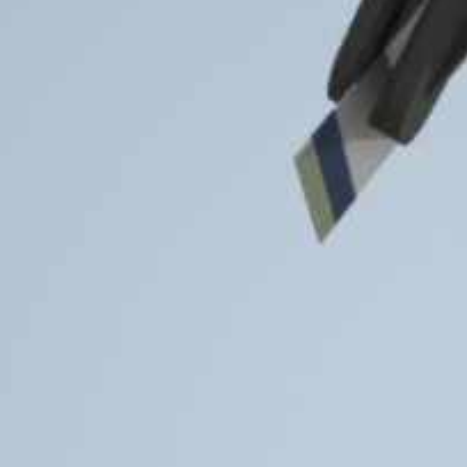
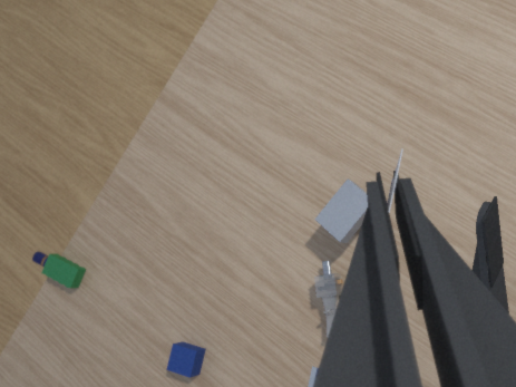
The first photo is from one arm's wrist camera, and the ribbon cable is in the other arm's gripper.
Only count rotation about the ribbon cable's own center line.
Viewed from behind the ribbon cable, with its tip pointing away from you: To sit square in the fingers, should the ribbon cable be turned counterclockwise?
yes
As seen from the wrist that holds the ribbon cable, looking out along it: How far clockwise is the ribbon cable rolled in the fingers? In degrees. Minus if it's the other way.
+18.1
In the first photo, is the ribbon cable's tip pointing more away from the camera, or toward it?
toward
